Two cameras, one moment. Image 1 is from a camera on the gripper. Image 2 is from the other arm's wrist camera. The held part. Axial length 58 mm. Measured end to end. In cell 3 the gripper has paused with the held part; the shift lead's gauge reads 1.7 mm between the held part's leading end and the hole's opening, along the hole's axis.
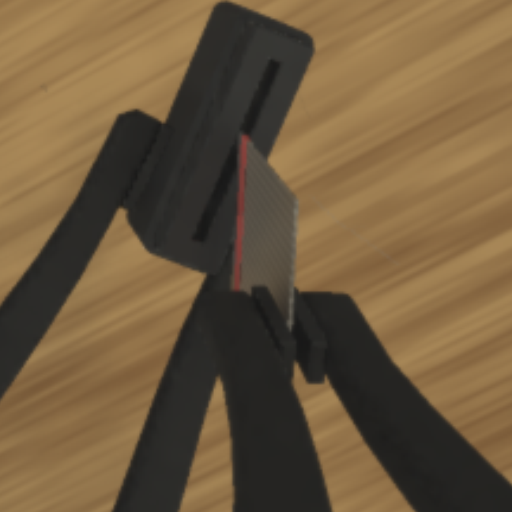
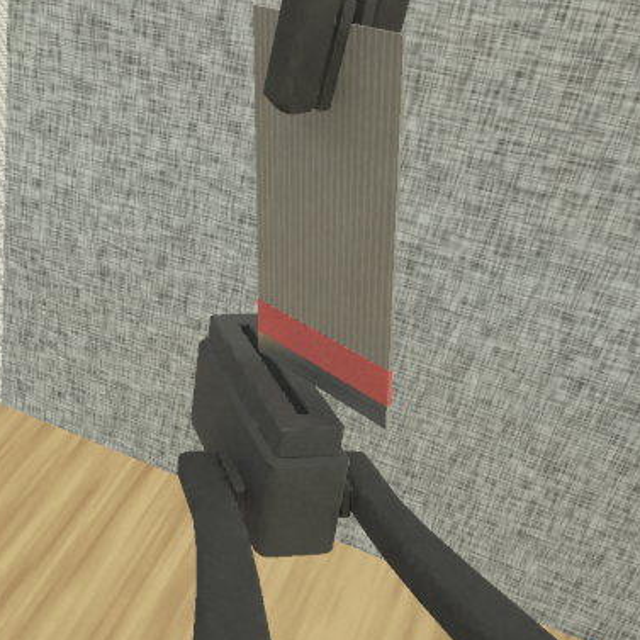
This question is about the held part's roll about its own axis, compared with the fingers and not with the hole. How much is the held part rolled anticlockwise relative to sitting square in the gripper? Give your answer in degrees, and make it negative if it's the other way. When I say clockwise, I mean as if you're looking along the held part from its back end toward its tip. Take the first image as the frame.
0

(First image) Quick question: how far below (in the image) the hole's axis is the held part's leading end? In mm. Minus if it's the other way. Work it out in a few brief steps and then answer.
Tip at (236, 225), hole at (236, 152)
Gap along the axis ≈ 1.7 mm
Pushed straight in, it lands at (233, 222)
Its miss has a component of 70.4 px toward the bottom of the picture
Scale that way ≈ 6.29 px/mm
Offset = 70.4 / 6.29 = 11.2 mm
=> +11.2

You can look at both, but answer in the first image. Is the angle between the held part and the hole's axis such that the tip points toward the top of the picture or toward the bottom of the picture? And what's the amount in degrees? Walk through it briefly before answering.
Tip at (236, 225)
50 mm back along its center line: (280, 306)
If it were straight, that would be at (332, 327)
The difference has a component of 20.4 px toward the top of the picture
At about 7.93 px/mm, that's 20.4 / 7.93 = 2.6 mm
Its back end leans asin(2.6 / 50) = 3° that way, so its tip points toward the bottom of the picture
=> down, 3 degrees

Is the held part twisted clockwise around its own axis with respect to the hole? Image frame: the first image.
no

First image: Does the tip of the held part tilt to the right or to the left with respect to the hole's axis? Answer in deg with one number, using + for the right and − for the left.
+7
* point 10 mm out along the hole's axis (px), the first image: (252, 165)
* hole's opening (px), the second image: (271, 364)
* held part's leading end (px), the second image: (319, 386)
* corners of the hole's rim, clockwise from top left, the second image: (238, 323), (248, 323), (310, 413), (298, 413)
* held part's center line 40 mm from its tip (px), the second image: (321, 147)
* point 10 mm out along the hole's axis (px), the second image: (279, 311)
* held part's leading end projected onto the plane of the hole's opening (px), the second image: (317, 396)
